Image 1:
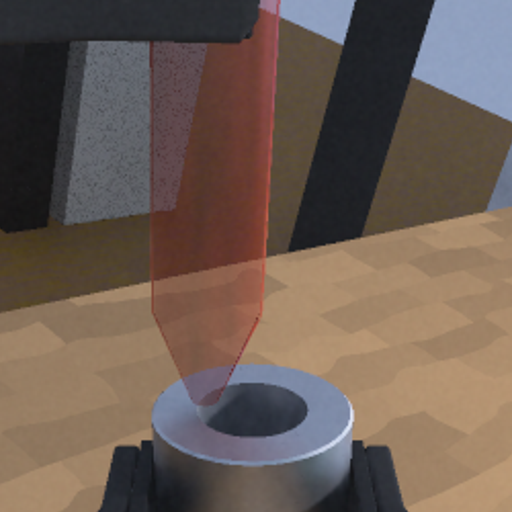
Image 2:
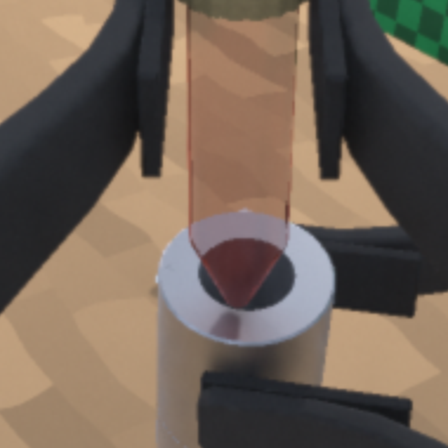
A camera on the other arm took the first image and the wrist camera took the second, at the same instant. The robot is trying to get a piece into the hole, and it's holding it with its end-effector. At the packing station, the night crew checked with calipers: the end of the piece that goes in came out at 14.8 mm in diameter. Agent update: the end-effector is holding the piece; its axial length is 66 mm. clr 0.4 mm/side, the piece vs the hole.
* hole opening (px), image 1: (252, 408)
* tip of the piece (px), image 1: (204, 400)
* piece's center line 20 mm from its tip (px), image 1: (208, 261)
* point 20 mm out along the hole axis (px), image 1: (252, 273)
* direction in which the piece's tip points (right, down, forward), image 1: [-0.04, 0.84, 0.54]
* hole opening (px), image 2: (246, 273)
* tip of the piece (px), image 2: (237, 298)
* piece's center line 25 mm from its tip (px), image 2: (239, 173)
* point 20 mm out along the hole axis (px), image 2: (253, 180)
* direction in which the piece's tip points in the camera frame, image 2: [-0.01, 0.84, 0.54]
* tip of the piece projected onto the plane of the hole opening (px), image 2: (237, 304)
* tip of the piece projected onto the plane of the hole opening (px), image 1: (204, 407)

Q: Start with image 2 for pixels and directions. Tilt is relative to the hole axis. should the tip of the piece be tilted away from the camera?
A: yes

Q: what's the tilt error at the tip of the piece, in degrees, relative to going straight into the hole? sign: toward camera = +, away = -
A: +3°

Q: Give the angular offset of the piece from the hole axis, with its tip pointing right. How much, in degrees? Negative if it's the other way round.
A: 2

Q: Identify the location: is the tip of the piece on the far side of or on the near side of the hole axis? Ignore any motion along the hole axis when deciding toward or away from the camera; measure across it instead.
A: near side

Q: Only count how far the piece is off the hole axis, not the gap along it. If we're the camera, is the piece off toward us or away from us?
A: toward us

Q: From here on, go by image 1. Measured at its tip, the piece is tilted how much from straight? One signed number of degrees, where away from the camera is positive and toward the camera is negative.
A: -2°

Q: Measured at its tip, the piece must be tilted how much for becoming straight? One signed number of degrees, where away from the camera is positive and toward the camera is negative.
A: +2°
